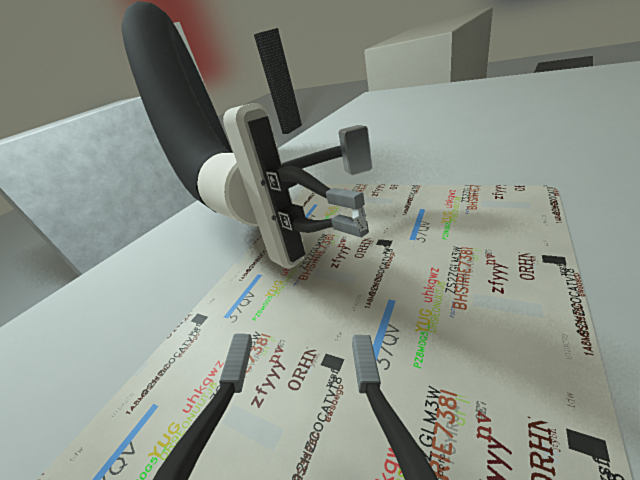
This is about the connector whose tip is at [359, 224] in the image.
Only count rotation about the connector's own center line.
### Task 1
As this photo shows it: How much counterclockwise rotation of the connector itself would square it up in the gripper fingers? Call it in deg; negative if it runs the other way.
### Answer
-21
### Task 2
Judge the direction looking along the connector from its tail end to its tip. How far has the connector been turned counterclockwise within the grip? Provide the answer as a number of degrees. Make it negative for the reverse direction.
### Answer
-21
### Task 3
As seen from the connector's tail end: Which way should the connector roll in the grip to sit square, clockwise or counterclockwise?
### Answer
Counterclockwise
